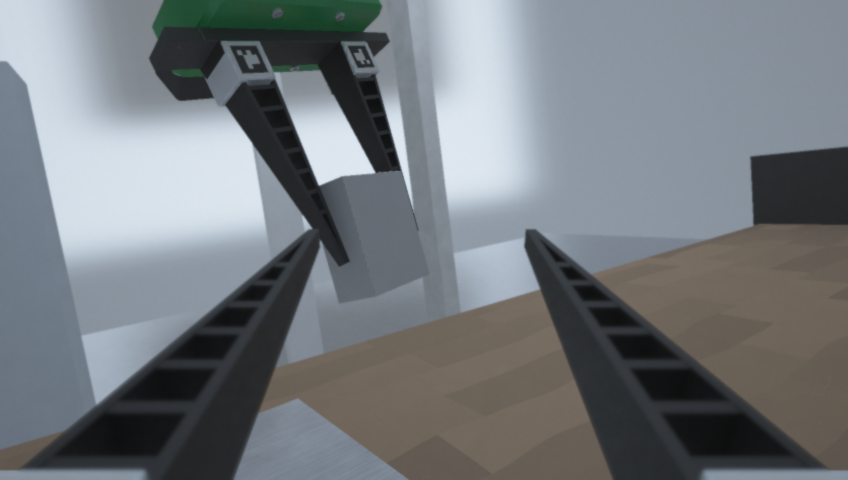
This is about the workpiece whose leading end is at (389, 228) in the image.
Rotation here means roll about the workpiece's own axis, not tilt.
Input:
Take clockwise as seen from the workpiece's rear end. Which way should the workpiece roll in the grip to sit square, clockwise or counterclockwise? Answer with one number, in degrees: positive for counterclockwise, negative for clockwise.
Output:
-6.1
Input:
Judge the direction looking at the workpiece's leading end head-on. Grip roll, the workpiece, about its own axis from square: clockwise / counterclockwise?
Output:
clockwise
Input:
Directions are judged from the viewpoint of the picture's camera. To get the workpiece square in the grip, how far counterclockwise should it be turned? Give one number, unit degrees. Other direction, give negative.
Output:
6.1
